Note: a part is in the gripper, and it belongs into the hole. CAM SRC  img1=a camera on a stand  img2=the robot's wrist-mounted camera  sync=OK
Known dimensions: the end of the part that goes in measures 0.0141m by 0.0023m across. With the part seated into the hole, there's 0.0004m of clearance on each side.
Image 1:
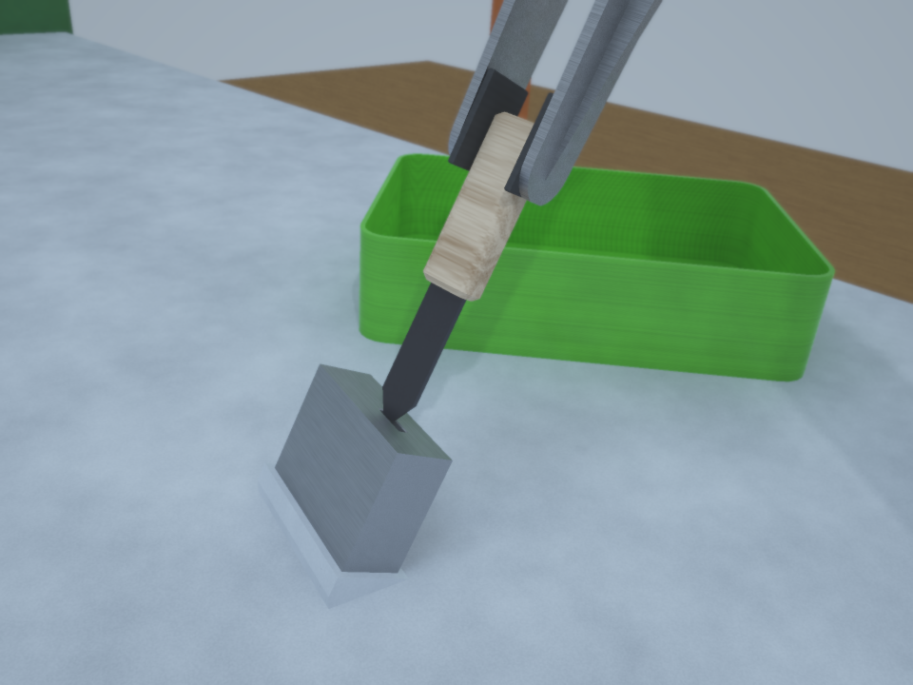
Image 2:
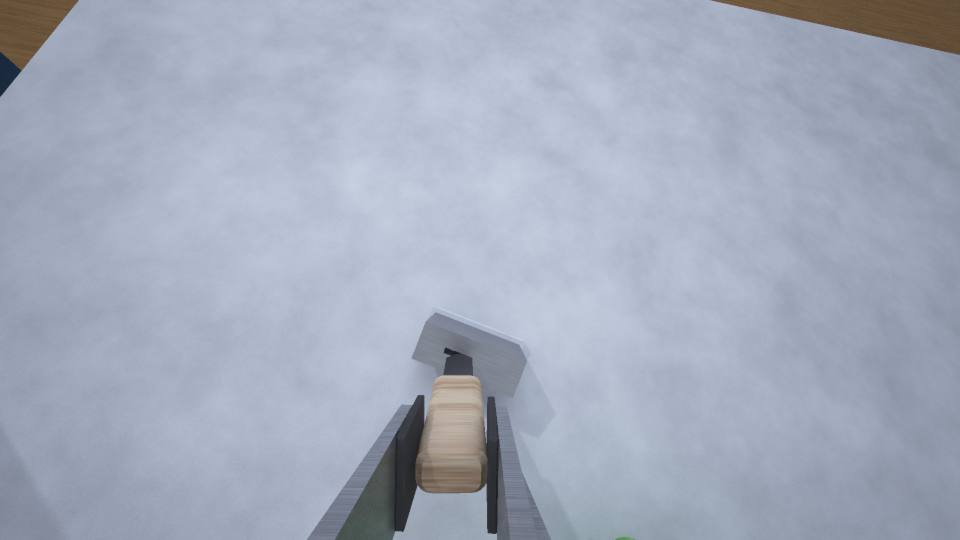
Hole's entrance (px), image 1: (392, 420)
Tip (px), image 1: (389, 417)
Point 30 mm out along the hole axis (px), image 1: (429, 342)
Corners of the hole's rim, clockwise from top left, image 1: (379, 408), (386, 410), (406, 432), (399, 430)
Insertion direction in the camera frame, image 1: [-0.42, 0.88, 0.22]
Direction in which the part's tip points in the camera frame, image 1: [-0.42, 0.90, 0.13]
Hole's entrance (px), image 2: (456, 355)
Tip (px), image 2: (459, 355)
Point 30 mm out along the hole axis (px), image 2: (452, 369)
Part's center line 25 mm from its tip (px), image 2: (458, 370)
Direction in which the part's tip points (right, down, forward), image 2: [-0.03, -0.08, 1.00]
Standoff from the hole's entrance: 0.3 mm
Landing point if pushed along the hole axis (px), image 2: (459, 355)
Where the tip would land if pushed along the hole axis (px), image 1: (389, 417)
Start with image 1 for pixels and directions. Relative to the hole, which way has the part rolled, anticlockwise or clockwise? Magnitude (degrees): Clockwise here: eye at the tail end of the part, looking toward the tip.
20.2° anticlockwise
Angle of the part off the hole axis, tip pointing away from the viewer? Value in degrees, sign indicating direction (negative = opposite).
-5.0
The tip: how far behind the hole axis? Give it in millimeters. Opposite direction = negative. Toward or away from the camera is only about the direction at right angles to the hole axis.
0.7
